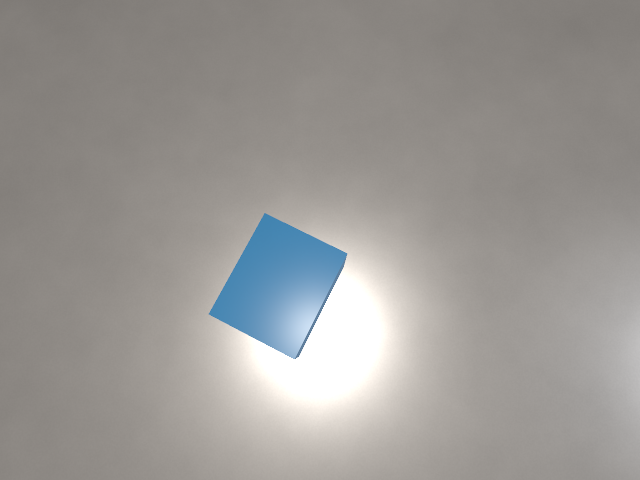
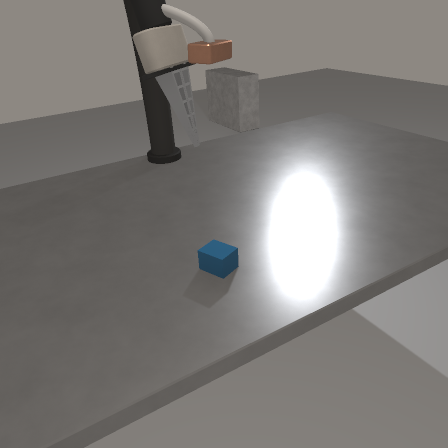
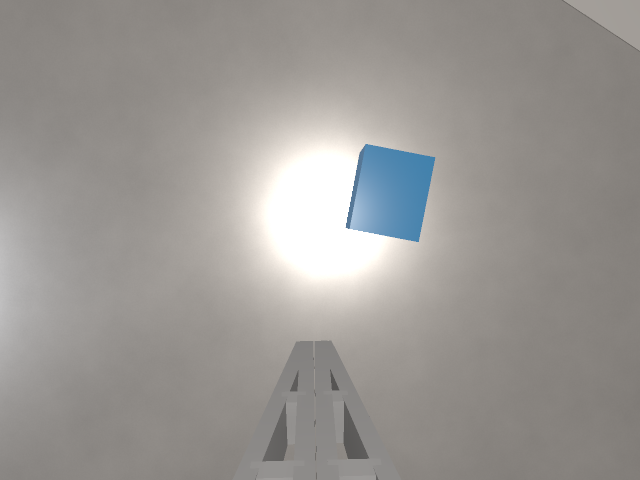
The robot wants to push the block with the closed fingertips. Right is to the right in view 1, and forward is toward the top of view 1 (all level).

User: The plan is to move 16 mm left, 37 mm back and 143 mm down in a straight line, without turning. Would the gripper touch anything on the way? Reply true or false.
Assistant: false
